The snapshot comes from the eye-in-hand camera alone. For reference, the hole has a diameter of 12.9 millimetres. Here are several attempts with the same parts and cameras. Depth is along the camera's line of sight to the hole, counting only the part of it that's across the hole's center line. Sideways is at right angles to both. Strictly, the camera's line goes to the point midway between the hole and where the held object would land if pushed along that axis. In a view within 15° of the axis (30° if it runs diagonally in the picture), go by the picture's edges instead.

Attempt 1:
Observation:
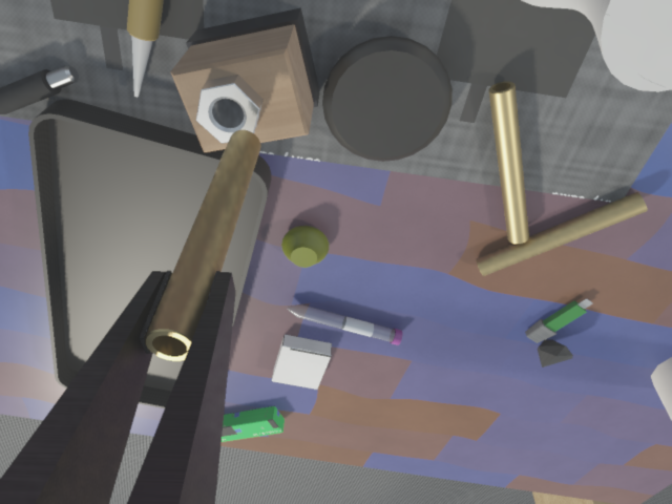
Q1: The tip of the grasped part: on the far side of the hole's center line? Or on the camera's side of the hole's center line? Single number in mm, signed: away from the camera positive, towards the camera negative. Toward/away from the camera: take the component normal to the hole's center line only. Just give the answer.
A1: +3
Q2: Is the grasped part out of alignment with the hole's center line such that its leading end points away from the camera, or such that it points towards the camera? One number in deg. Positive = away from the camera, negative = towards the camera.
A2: -2
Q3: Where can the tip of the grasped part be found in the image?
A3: [245, 144]

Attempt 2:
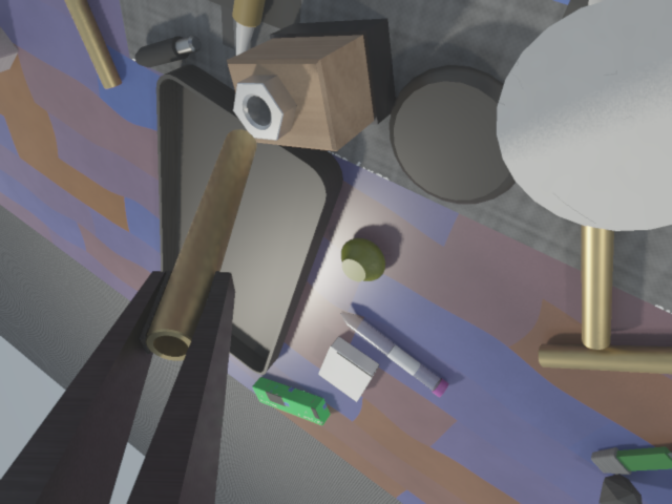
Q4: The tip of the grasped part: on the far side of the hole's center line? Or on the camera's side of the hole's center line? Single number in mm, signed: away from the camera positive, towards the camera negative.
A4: +3
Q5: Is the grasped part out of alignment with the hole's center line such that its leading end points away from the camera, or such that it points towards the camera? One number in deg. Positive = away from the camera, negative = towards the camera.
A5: +25
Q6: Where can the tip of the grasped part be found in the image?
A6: [241, 143]

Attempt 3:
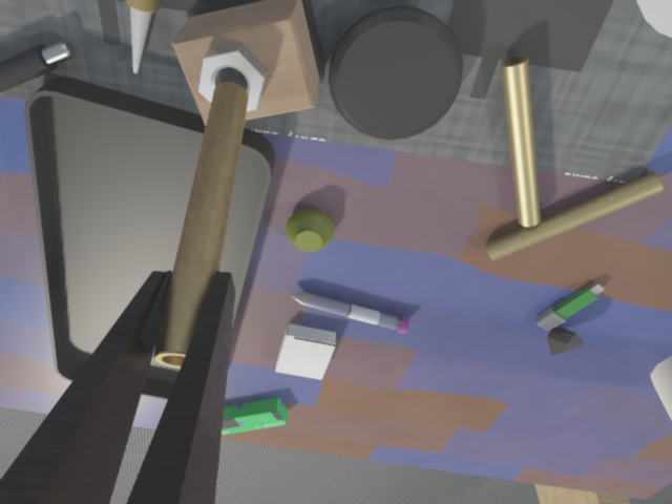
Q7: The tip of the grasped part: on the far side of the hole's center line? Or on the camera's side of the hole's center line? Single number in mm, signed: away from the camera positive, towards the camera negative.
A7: -3
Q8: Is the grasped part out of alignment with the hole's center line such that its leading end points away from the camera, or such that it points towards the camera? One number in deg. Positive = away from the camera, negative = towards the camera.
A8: -16
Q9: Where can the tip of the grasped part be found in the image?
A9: [231, 95]

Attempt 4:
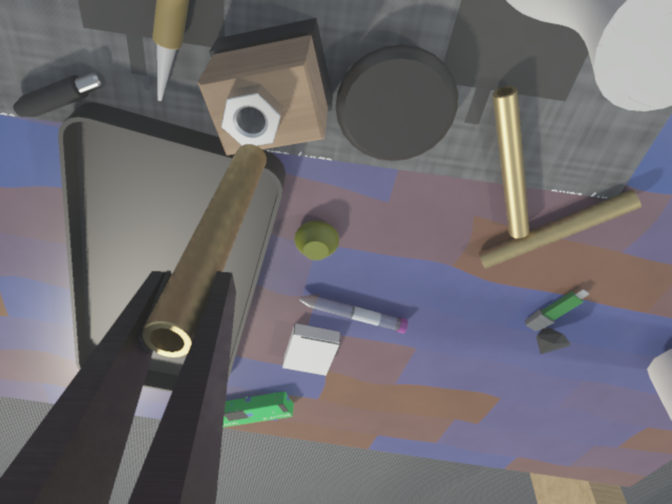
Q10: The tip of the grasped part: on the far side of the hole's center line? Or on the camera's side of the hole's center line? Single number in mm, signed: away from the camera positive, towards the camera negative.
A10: +3
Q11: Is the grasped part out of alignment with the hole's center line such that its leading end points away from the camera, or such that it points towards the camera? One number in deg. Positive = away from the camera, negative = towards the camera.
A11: +3
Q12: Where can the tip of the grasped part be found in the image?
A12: [251, 158]

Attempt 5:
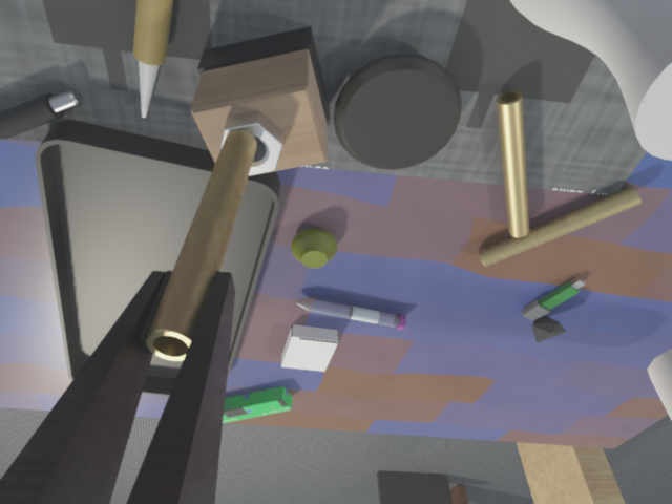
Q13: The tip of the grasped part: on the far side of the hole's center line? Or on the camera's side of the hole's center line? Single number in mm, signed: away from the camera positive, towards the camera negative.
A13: -4
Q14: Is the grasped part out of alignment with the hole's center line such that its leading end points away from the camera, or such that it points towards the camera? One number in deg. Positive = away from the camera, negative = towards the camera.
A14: +3
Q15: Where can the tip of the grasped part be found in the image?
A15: [241, 143]

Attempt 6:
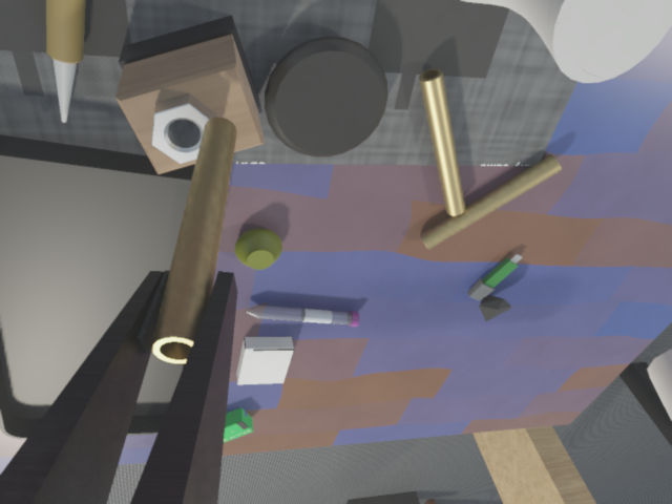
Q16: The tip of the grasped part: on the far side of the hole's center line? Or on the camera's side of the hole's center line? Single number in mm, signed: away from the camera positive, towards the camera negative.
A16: -5
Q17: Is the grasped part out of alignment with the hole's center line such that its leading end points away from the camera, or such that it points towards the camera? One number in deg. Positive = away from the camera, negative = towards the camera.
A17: -5
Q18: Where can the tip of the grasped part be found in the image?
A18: [220, 131]

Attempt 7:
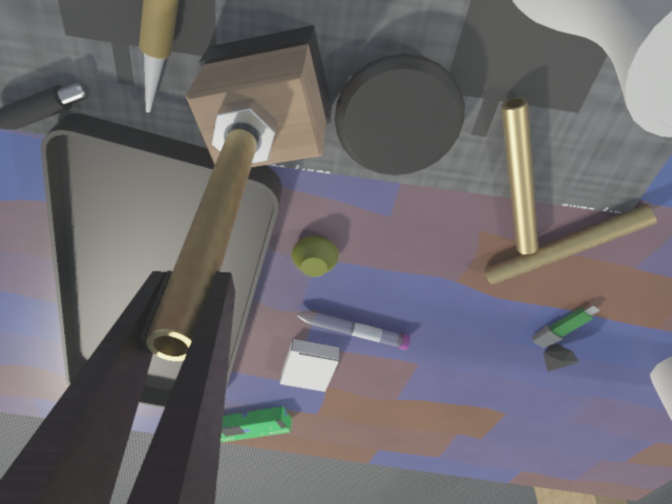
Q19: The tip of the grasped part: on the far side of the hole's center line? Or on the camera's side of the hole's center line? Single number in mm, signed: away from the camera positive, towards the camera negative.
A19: 0
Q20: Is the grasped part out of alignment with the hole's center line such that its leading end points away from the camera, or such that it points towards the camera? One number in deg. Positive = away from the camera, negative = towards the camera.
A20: 0
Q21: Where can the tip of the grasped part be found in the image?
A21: [241, 143]

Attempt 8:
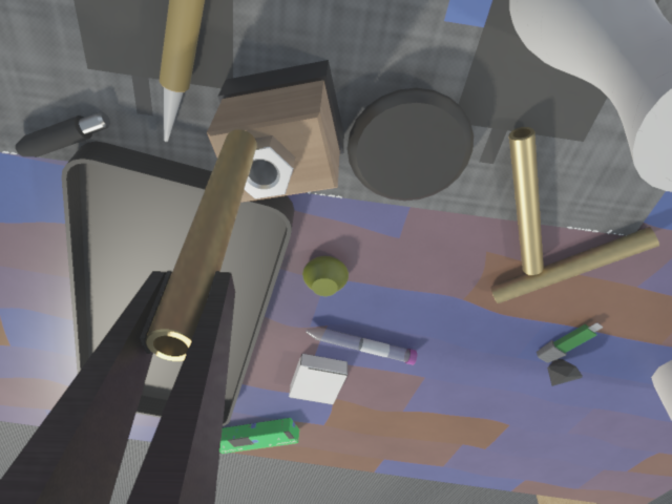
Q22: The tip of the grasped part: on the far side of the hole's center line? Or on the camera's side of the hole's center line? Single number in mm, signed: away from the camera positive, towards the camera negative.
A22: -12
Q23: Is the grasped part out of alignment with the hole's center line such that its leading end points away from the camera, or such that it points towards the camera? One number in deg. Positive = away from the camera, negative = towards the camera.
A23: 0
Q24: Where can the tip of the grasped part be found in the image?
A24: [241, 143]
